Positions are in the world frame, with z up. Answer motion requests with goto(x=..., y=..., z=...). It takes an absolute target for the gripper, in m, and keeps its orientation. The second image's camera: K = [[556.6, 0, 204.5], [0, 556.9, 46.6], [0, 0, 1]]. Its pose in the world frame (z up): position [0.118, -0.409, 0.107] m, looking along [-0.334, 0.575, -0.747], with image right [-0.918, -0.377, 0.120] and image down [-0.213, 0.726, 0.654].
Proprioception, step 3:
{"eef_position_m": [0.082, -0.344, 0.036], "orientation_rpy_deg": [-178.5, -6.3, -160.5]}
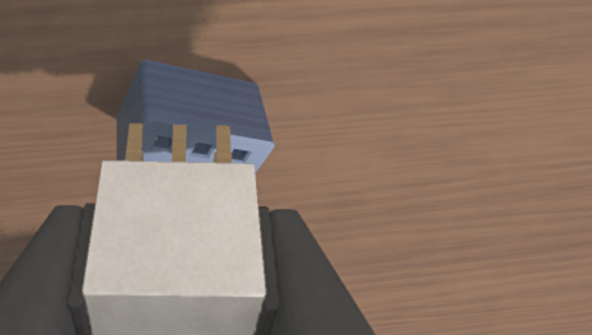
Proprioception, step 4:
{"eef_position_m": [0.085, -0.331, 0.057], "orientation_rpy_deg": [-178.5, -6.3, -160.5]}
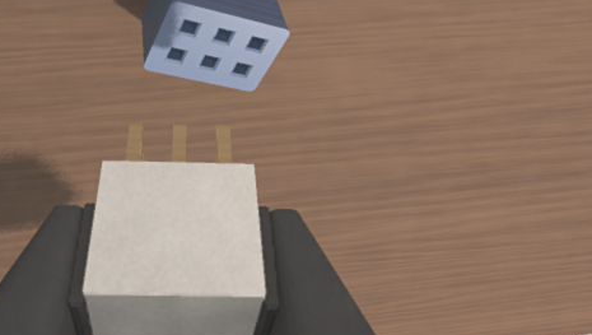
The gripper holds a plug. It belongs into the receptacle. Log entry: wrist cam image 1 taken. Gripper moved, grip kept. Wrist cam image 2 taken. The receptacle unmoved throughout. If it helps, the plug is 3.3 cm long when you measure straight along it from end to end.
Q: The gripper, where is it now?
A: [0.085, -0.331, 0.057]
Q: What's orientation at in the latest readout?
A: [-178.5, -6.3, -160.5]
